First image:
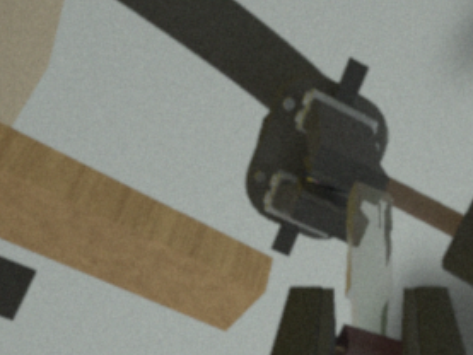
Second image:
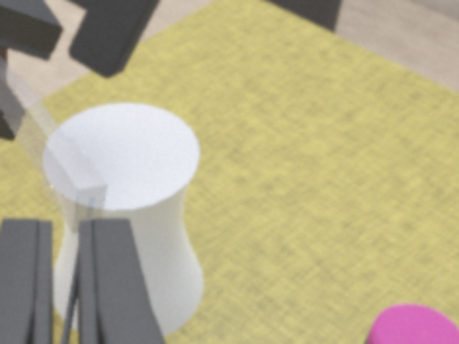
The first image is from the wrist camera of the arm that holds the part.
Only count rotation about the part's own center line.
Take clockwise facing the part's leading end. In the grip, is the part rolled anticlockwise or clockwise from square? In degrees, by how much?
Anticlockwise, 22 degrees

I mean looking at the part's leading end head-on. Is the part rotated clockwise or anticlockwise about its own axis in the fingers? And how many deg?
Anticlockwise, 22 degrees
